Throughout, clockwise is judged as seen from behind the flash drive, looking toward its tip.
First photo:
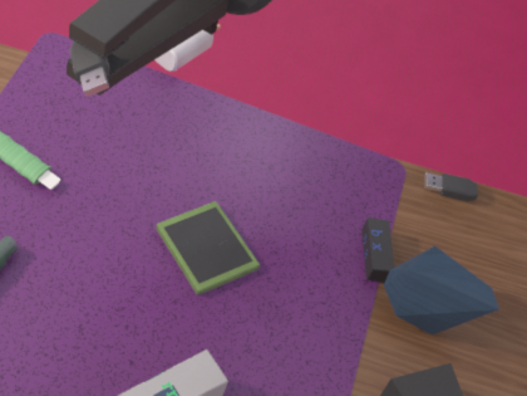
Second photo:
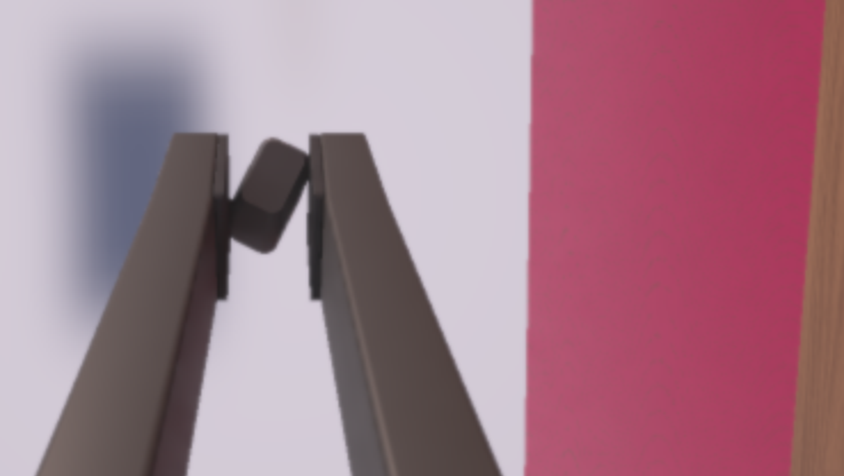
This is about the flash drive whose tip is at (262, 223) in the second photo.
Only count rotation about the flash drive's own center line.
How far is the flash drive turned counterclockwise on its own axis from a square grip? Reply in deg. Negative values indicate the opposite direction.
-26.0

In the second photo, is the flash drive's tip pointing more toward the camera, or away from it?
Away
